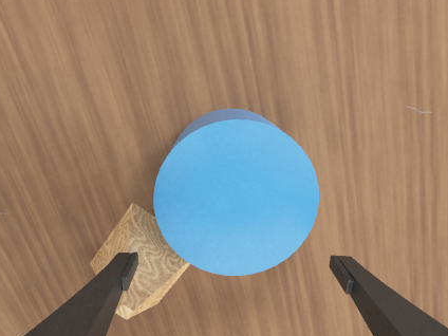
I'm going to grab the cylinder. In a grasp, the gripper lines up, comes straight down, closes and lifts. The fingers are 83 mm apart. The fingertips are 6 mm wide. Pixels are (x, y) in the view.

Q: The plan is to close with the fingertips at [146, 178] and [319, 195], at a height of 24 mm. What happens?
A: It's held firmly, and lifts cleanly.
